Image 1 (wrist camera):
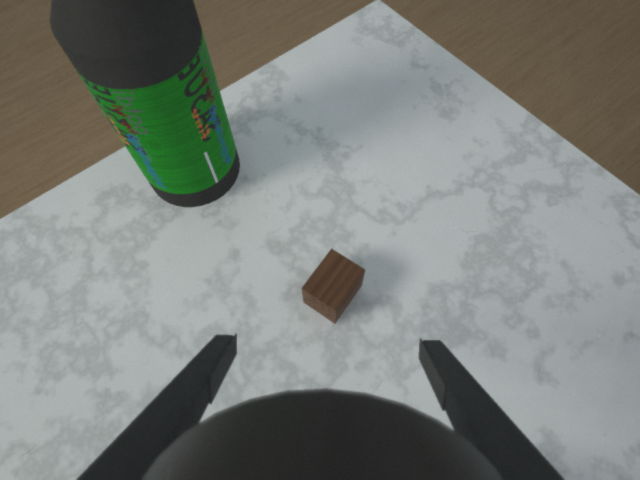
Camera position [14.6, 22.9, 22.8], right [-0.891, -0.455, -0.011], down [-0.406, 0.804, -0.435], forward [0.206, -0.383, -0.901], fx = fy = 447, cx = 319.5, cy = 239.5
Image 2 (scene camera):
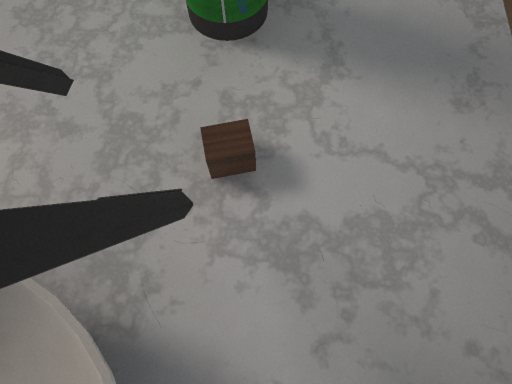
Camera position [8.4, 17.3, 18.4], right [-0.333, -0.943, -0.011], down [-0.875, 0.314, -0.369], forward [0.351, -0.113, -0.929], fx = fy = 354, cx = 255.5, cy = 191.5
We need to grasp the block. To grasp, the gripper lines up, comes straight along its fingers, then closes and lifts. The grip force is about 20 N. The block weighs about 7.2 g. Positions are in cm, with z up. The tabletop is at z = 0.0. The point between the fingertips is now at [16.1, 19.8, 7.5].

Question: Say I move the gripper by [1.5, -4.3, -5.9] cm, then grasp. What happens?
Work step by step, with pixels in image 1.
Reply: Open fingertips: [276, 280] and [399, 283]
Their height above the table: 1.6 cm
Way in: clear.
The fingers overlap it by 1.1 cm from their tips.
Width at the pads: 2.8 cm
Once gripped, the pads press on it head-on.
Weight: about 7.2 g
Center of mass: [333, 286]
The pads can hold that.
Answer: It's held firmly, and lifts cleanly.
